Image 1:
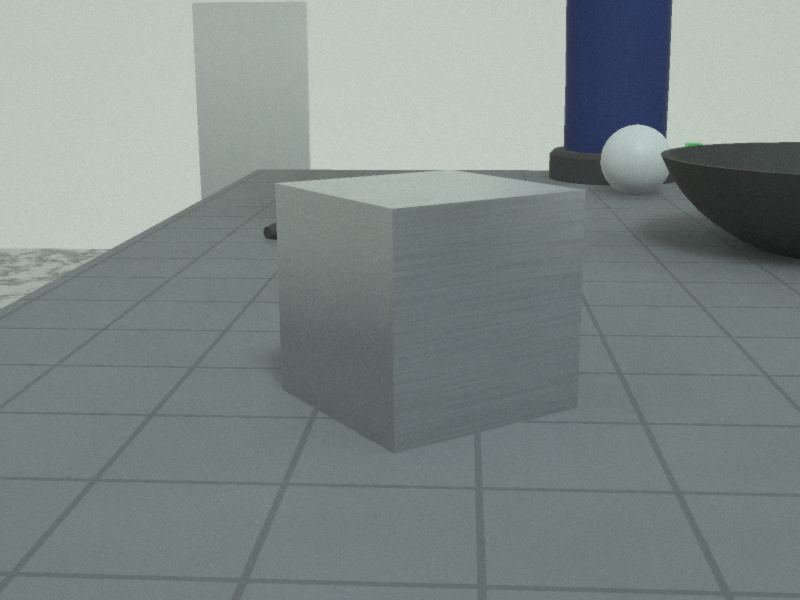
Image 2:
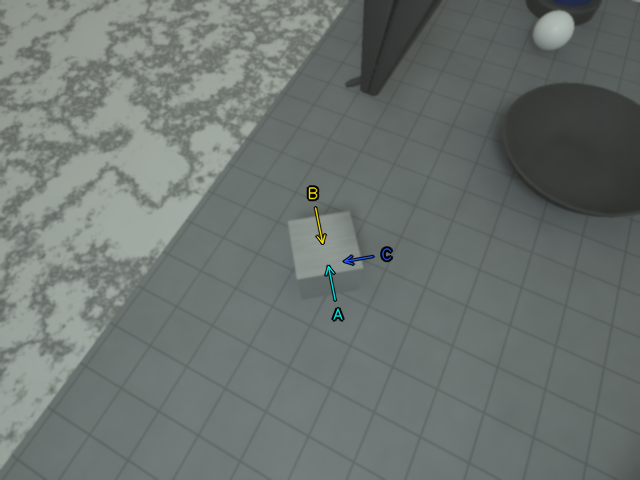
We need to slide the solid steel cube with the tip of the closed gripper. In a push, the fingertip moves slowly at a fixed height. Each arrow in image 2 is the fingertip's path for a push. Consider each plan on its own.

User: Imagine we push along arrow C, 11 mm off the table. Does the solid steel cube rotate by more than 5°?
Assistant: No

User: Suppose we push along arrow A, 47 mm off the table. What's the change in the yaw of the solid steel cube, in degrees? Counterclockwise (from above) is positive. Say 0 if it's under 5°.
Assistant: 0
